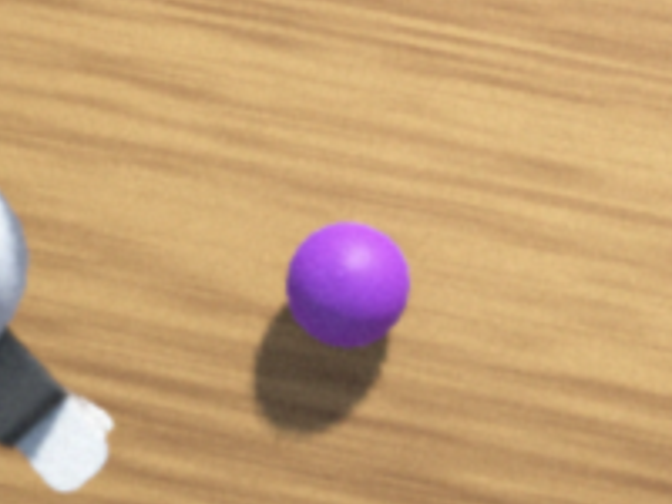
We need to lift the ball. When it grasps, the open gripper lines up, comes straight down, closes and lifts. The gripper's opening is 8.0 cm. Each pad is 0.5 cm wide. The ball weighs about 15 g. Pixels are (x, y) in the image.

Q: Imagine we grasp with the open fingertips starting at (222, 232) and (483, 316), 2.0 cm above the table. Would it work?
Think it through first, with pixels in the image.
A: Way in: clear.
The fingers overlap it by 1.6 cm from their tips.
Width at the pads: 3.4 cm
Once gripped, the pads press on it about 15° from head-on.
Weight: about 15 g
Center of mass: (347, 285), 0.3 cm horizontally from the middle of where it's gripped
The pads can hold that.
Answer: Yes.
